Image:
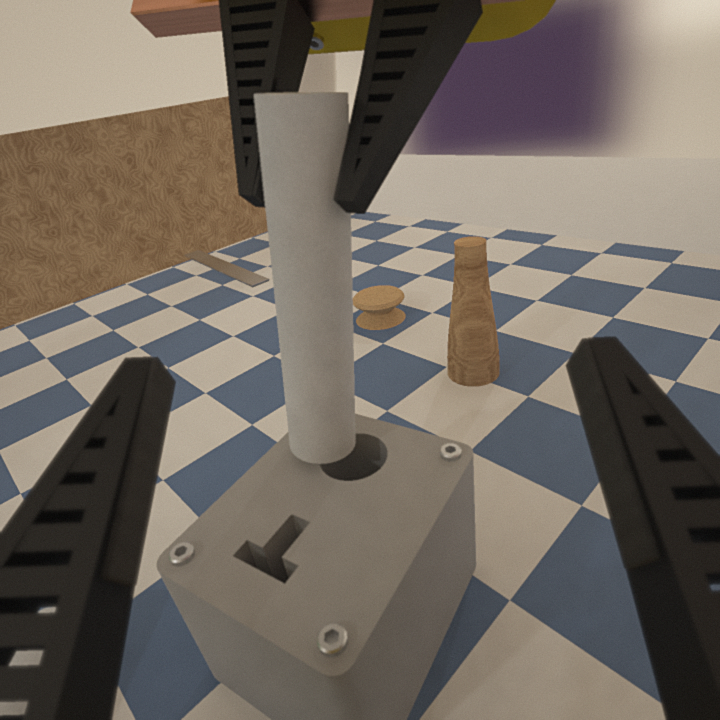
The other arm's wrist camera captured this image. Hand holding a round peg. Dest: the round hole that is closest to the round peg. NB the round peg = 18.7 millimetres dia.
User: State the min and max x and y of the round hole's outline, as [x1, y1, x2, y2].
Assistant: [319, 433, 387, 480]
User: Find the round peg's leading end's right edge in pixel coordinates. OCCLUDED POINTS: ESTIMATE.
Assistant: (355, 437)
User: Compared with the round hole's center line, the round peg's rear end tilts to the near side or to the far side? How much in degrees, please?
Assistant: 0°
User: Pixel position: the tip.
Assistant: (322, 441)
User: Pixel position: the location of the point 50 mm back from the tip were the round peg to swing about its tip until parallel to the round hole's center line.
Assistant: (286, 277)
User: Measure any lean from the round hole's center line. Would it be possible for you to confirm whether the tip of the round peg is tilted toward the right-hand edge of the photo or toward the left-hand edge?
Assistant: It is tilted toward the left-hand edge.
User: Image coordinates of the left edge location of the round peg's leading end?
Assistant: (289, 445)
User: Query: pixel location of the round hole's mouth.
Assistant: (353, 455)
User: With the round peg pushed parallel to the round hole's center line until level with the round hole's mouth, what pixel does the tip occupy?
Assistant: (323, 445)
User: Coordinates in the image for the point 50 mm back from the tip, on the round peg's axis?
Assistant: (312, 274)
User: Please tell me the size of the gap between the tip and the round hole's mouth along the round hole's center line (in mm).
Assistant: 1.3 mm
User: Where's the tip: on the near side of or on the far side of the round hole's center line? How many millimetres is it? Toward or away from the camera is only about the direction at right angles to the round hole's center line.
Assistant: Far side, 7.2 mm
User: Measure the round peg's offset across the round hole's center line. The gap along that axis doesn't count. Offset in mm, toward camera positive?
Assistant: -7.2 mm
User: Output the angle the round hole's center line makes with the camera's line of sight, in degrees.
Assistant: 49°
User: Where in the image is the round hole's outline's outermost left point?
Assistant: (319, 463)
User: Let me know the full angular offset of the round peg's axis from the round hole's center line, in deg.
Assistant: 7°
